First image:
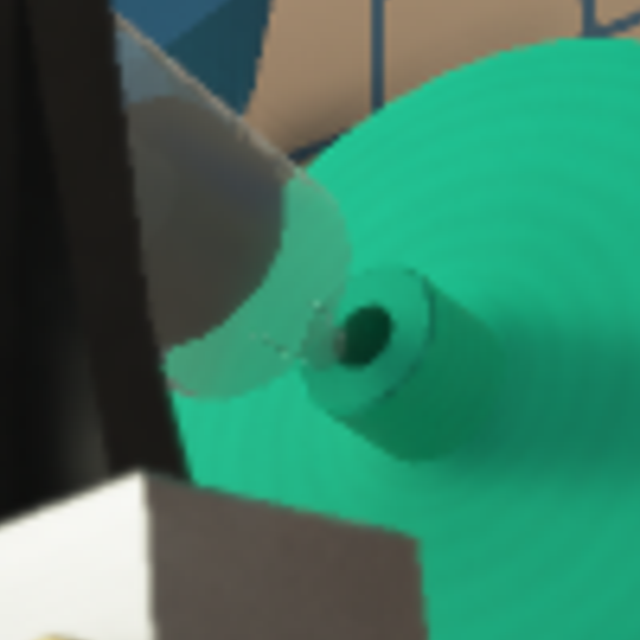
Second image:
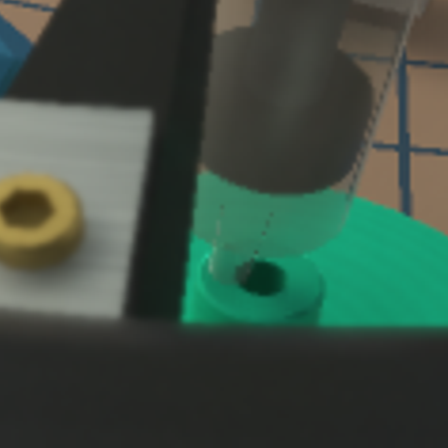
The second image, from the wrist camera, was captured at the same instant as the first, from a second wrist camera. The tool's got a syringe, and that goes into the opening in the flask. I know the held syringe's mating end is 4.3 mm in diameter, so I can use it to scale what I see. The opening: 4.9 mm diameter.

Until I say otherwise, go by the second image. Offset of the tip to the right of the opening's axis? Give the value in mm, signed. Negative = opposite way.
-2.9
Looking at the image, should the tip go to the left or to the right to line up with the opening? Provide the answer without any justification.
Right
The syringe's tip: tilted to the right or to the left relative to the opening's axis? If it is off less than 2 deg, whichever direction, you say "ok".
Left
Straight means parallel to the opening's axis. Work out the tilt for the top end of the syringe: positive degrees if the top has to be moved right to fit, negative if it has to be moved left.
-5°
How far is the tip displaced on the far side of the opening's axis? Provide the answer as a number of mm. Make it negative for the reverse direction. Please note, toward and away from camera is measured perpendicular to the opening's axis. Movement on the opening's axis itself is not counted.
-0.2
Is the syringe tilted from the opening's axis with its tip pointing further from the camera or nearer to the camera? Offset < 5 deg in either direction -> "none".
none
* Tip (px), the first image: [324, 347]
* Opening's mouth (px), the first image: [362, 336]
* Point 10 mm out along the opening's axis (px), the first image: [276, 274]
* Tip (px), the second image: [228, 271]
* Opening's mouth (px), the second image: [261, 277]
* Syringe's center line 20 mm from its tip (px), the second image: [273, 115]
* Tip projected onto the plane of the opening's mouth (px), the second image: [228, 274]
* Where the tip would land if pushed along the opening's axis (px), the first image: [327, 349]
